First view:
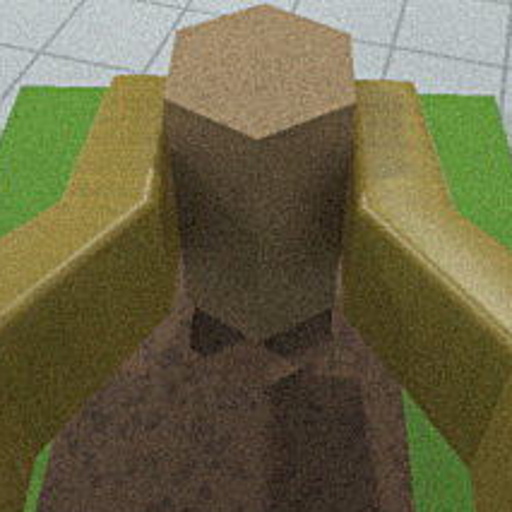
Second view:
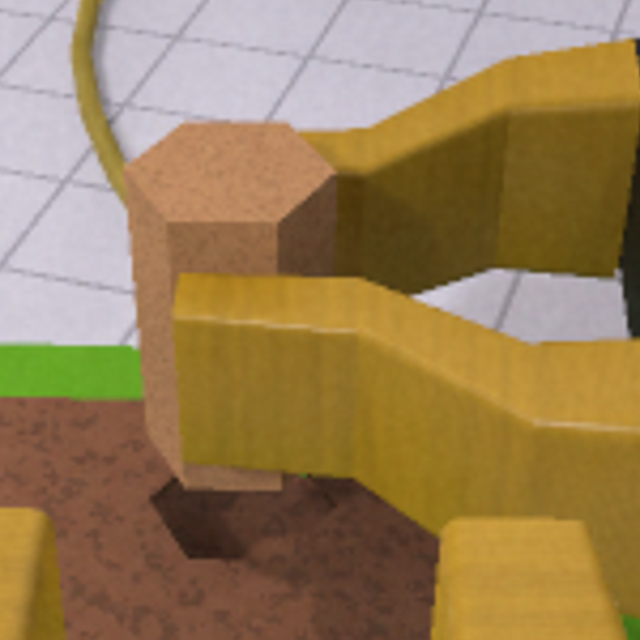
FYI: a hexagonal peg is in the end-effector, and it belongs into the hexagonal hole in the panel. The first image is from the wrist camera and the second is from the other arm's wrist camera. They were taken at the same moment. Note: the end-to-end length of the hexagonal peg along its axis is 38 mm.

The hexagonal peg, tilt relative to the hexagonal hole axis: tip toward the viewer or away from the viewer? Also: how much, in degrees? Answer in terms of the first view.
0 degrees
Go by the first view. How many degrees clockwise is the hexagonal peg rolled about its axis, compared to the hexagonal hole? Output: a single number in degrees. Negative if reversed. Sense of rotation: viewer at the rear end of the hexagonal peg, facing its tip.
0
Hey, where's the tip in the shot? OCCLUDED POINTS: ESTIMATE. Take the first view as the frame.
(262, 268)
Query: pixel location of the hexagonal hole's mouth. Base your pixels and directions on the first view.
(262, 313)
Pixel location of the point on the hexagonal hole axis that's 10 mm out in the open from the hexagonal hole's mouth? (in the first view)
(262, 275)
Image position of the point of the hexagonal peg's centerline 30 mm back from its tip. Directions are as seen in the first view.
(261, 117)
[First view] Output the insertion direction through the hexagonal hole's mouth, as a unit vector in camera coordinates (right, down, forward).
[0.00, 0.74, 0.67]
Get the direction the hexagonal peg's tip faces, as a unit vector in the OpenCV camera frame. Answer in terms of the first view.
[0.00, 0.74, 0.67]
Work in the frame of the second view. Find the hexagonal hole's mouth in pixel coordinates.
(242, 502)
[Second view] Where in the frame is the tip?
(239, 435)
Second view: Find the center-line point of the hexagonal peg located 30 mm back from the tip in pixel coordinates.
(231, 233)
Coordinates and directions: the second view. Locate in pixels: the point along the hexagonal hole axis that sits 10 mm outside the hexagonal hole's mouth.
(240, 444)
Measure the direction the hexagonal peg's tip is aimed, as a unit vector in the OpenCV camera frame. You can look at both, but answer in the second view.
[0.02, 0.71, 0.70]
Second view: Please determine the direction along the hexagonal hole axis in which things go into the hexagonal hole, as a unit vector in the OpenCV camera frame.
[0.02, 0.71, 0.70]
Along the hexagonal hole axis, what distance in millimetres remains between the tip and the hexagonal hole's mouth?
11.5 mm
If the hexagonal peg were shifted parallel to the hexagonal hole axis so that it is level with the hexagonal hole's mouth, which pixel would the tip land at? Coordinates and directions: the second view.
(242, 502)
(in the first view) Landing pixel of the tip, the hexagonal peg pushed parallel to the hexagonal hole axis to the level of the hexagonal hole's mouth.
(262, 312)
